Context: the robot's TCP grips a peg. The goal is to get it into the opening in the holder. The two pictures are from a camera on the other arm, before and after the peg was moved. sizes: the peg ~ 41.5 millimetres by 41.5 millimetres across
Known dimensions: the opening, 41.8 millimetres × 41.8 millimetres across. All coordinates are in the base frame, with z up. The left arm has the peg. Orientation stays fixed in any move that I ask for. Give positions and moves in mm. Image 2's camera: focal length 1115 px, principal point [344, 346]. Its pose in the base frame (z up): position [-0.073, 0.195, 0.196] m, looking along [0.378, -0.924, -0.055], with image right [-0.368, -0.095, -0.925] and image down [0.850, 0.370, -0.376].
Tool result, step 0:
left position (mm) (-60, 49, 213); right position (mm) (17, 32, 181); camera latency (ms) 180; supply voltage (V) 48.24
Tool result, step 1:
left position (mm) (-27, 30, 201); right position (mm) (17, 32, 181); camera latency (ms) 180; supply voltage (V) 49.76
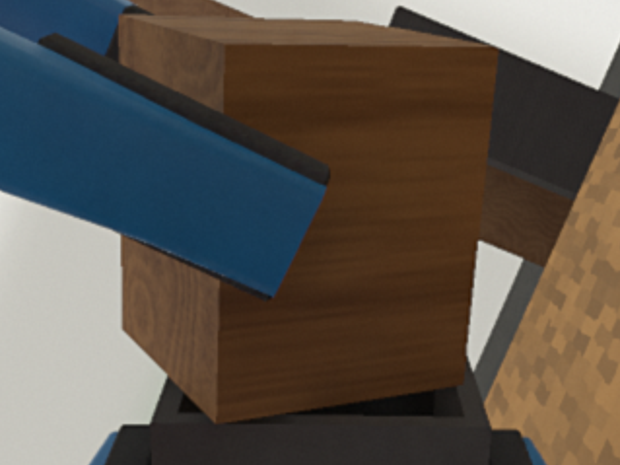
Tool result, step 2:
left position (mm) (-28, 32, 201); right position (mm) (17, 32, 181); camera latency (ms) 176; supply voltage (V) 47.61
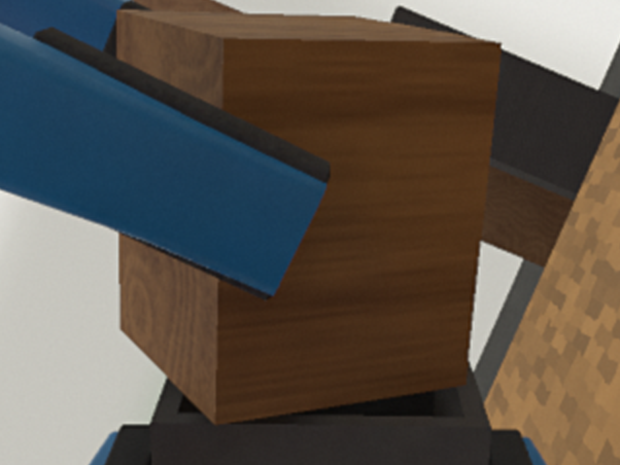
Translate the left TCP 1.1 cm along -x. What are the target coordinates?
(-39, 32, 201)
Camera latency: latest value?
176 ms
